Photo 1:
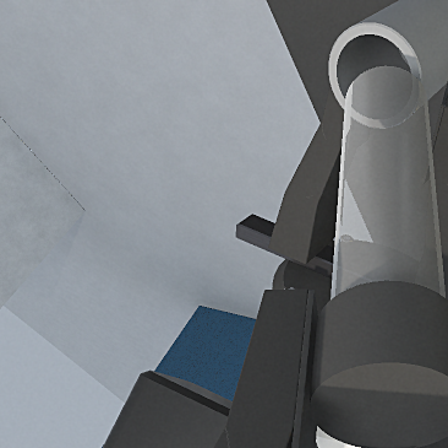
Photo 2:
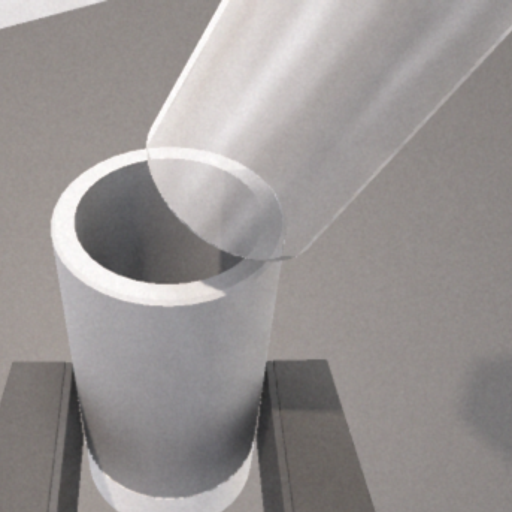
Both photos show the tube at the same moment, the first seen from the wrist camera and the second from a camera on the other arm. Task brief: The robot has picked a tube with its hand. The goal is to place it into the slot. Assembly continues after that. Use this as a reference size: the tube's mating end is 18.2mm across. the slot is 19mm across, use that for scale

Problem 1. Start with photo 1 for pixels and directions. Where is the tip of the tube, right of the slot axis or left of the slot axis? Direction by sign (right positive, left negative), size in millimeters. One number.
+5
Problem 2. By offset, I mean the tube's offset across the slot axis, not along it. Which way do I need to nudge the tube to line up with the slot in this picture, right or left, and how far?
Left, 5 mm
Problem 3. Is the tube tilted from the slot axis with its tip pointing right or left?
left
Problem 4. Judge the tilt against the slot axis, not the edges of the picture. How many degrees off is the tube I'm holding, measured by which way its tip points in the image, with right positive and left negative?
-24°
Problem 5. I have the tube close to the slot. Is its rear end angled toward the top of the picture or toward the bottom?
Bottom
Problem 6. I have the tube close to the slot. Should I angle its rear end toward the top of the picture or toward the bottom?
Top
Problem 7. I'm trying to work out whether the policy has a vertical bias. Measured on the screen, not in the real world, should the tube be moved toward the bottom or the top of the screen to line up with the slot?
Top
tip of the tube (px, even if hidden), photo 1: (386, 102)
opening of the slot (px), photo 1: (373, 78)
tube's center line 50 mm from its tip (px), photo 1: (387, 260)
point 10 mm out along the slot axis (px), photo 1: (354, 92)
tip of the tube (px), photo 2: (231, 187)
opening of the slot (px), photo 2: (168, 216)
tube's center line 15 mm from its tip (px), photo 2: (325, 59)
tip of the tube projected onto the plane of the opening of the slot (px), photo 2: (228, 229)
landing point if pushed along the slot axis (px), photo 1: (395, 95)
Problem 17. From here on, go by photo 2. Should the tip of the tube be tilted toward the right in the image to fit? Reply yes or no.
yes
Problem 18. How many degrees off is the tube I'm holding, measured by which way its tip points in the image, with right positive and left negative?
-26°
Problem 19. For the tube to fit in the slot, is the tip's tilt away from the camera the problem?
Yes
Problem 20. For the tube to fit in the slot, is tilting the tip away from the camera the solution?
No
